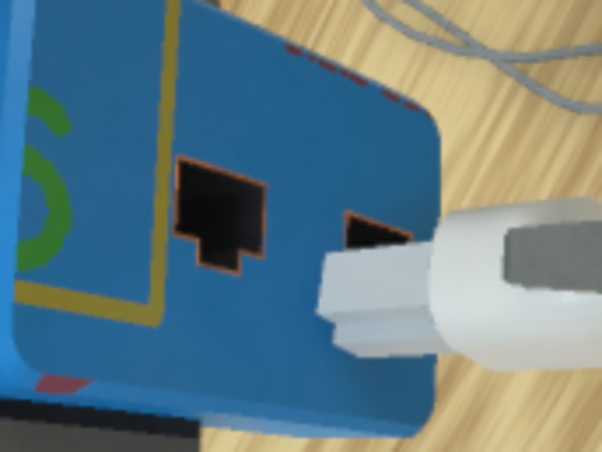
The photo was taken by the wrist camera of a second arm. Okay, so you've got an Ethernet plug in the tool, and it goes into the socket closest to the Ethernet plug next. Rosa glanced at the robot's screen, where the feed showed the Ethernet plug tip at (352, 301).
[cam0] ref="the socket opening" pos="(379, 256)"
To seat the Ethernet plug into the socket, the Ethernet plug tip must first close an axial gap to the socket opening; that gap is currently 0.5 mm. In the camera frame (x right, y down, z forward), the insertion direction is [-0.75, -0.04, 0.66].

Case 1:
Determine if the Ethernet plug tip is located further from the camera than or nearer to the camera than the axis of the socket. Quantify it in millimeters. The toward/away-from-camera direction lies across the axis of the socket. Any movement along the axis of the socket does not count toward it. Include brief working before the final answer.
Leading end at (352, 301), socket at (379, 256)
Gap along the axis ≈ 0.5 mm
Pushed straight in, it lands at (348, 302)
Its miss has a component of 35.6 px nearer to the camera
Scale that way ≈ 5.39 px/mm
Offset = 35.6 / 5.39 = 6.6 mm
=> 6.6 mm nearer
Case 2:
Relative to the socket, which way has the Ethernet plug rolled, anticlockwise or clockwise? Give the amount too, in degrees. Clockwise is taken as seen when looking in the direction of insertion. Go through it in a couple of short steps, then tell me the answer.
Across its leading end, its midline runs from (346, 341) to (357, 263)
Matched to the socket, that would run from (350, 342) to (353, 261)
So it's rolled about 10° clockwise
=> 10 degrees clockwise
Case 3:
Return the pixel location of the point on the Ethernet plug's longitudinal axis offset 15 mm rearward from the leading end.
(473, 291)
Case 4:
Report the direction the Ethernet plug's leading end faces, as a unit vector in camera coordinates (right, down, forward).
[-0.75, -0.04, 0.66]
